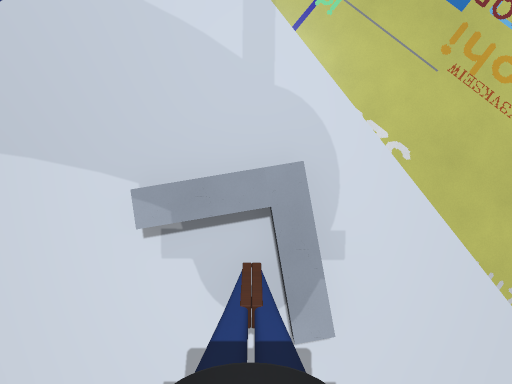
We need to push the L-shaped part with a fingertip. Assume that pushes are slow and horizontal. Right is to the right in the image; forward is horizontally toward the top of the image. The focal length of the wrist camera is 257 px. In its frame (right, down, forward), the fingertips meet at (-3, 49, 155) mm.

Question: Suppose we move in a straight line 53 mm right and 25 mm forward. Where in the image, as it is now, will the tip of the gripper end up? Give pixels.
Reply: (337, 230)

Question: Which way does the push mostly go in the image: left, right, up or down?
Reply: right

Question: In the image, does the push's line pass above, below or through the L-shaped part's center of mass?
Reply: Below it

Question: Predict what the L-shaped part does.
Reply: It slides, and turns counterclockwise by about 35° (seen from above).

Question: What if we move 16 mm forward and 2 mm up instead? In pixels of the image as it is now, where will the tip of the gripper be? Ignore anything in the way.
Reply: (251, 245)
